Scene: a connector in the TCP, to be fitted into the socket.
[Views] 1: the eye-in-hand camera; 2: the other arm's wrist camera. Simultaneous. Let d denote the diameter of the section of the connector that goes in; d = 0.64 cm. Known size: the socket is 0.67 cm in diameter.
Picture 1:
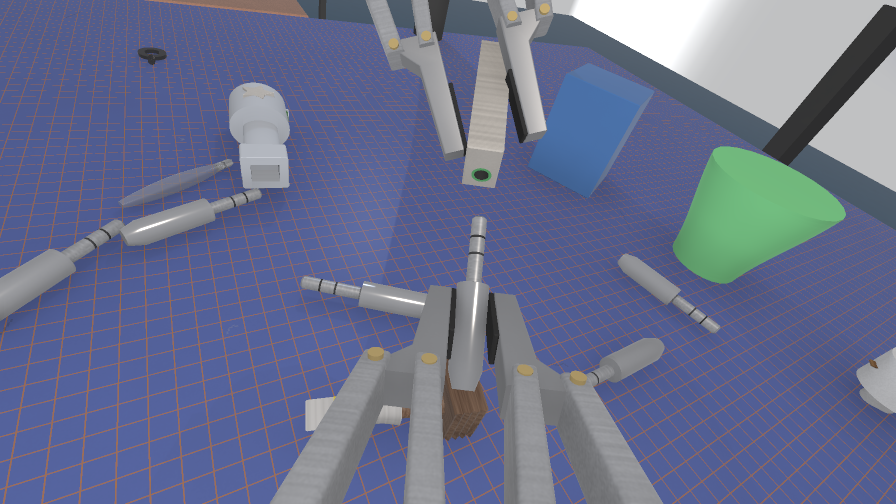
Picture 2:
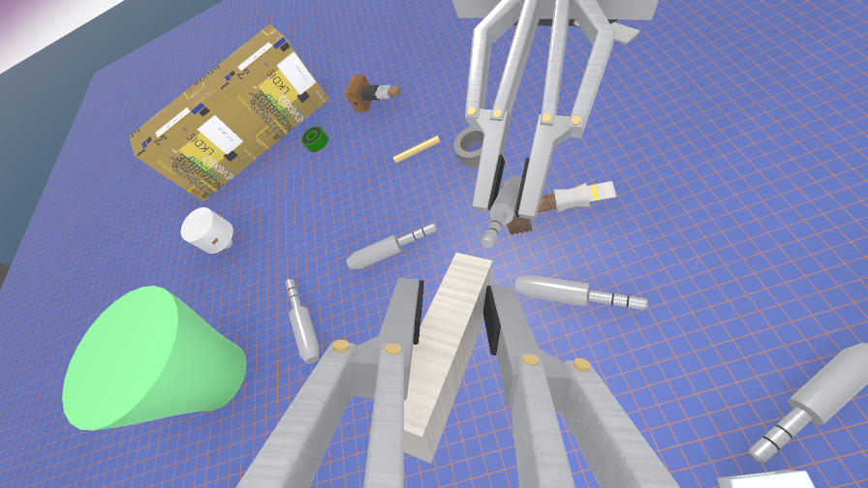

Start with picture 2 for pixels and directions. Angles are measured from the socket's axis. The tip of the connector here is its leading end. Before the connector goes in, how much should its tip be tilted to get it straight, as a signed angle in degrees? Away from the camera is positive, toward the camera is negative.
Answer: +10.9°
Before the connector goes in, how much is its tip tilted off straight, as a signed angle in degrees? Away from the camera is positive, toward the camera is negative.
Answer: -10.9°
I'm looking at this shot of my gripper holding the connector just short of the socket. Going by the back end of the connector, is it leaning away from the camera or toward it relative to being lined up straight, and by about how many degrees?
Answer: Away from the camera, 10.9°
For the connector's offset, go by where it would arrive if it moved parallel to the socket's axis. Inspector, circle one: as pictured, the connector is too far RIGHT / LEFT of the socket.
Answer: Left
